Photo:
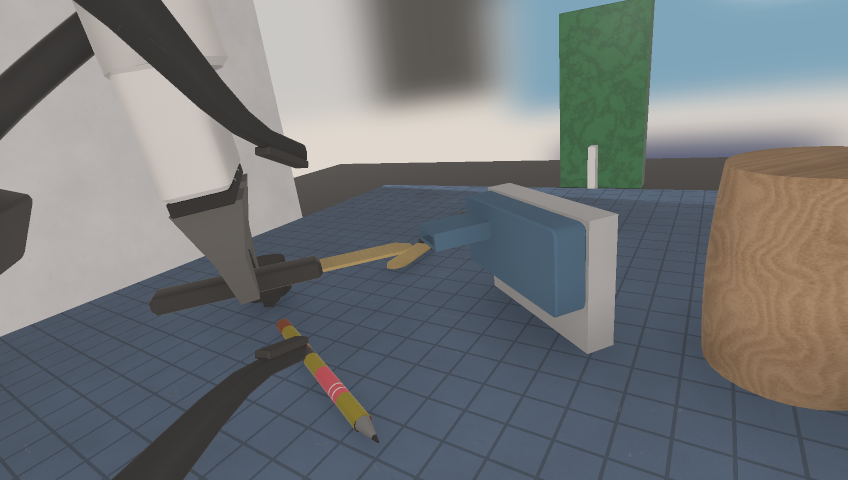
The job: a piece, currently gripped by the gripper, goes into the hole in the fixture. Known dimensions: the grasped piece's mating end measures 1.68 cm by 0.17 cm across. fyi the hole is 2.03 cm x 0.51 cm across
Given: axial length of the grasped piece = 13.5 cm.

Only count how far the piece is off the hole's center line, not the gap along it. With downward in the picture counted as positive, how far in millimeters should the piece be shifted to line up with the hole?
-2.5 mm

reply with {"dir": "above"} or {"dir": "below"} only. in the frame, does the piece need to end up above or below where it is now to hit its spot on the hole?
{"dir": "above"}

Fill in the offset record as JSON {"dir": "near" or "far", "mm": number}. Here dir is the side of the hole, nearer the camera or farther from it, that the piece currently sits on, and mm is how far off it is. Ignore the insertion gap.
{"dir": "far", "mm": 10.8}

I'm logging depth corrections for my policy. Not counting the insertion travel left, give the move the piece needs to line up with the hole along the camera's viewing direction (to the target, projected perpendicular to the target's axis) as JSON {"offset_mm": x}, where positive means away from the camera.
{"offset_mm": -10.8}

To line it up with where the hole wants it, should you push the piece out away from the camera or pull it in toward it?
Pull in
